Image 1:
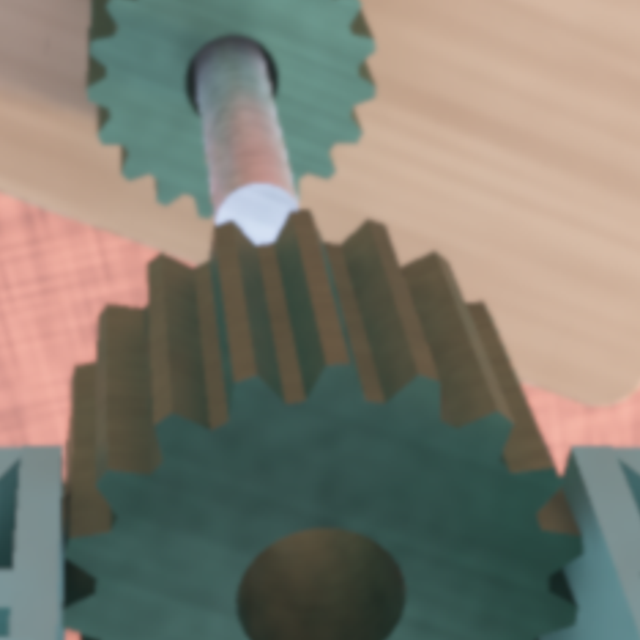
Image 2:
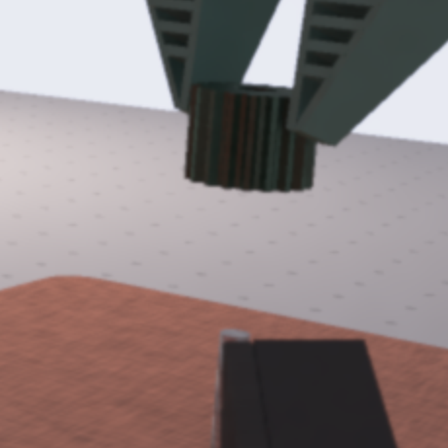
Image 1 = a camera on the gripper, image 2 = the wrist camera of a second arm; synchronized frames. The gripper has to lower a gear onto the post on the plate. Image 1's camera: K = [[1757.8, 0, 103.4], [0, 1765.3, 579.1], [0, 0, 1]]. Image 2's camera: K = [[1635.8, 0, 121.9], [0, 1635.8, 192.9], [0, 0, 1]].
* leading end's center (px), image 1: [288, 420]
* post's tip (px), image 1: [258, 224]
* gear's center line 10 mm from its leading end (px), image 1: [303, 506]
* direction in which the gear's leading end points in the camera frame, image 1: [0.00, -0.55, 0.83]
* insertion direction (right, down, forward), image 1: [0.00, -0.55, 0.83]
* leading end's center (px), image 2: [248, 181]
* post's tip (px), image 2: [235, 333]
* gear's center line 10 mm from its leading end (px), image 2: [252, 133]
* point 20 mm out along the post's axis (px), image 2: [243, 240]
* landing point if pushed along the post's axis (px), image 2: [235, 334]
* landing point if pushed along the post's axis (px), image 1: [250, 215]

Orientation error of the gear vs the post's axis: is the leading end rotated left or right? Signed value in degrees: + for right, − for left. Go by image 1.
0

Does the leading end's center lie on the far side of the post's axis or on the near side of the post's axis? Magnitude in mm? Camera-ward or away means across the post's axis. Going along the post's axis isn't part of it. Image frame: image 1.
0.9 mm to the near side

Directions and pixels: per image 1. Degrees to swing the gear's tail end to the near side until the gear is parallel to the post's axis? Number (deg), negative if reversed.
0
